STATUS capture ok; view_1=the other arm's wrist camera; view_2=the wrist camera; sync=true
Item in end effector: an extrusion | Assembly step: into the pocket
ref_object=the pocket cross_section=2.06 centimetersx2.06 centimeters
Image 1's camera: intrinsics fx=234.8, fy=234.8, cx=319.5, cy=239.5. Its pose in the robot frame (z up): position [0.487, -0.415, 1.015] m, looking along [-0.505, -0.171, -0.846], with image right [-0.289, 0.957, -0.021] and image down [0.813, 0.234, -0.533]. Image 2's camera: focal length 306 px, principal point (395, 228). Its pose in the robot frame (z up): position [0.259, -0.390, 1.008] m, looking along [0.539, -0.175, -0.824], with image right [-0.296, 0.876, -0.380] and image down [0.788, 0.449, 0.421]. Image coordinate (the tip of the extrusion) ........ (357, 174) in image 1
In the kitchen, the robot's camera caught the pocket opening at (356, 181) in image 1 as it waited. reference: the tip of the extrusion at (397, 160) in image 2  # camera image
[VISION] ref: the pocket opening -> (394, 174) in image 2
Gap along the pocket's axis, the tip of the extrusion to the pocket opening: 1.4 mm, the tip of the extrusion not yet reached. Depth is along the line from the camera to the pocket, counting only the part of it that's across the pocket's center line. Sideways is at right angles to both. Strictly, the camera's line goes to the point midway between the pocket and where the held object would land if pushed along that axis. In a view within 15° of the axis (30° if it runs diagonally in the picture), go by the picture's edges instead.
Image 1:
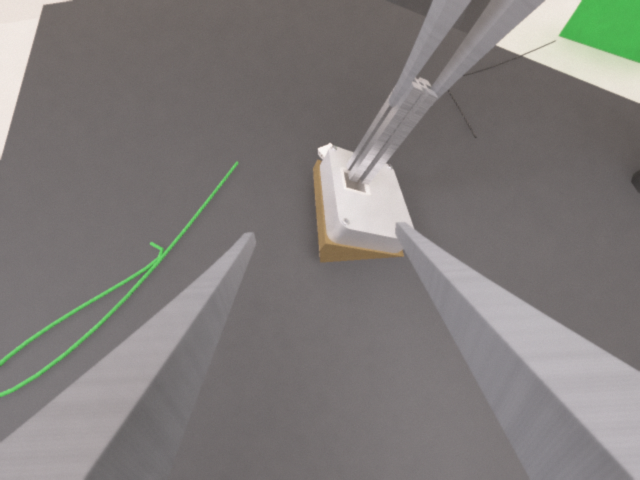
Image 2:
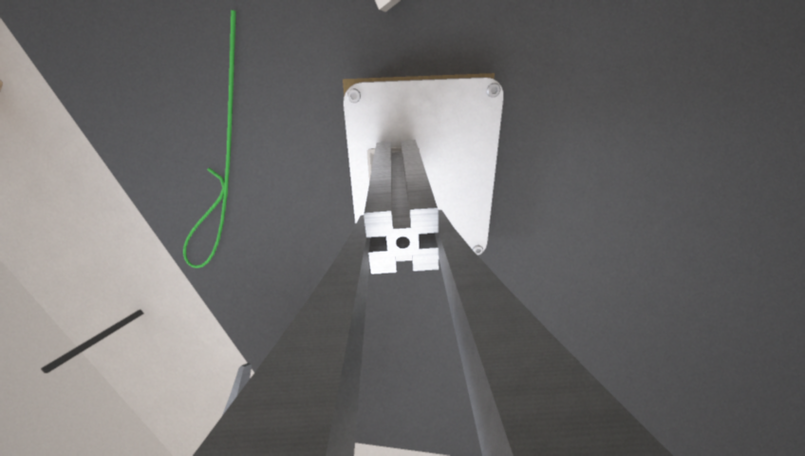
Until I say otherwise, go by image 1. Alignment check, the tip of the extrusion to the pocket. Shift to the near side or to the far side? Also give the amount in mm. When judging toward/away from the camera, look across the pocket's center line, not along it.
Near side, 7.5 mm
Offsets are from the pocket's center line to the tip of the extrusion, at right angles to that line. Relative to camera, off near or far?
Far
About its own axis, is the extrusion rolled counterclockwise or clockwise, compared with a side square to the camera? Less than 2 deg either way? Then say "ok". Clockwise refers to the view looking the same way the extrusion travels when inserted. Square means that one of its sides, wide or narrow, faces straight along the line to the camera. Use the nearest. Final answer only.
Counterclockwise
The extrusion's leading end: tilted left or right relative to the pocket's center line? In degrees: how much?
0 deg
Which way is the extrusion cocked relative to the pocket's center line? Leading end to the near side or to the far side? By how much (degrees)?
Far side, 3 deg
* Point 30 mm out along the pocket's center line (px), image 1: (374, 155)
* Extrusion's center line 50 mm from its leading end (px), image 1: (389, 128)
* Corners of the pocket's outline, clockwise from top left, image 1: (344, 170), (363, 176), (367, 191), (347, 186)
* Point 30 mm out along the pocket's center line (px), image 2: (396, 192)
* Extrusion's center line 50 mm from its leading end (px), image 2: (399, 196)
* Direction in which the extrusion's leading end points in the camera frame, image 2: [-0.01, -0.47, 0.88]
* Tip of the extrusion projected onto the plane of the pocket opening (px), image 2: (397, 159)
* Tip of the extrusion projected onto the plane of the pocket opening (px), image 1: (356, 175)
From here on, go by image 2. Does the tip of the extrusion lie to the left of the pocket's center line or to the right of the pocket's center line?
Right
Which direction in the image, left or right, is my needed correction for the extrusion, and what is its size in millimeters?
Left, 1.6 mm
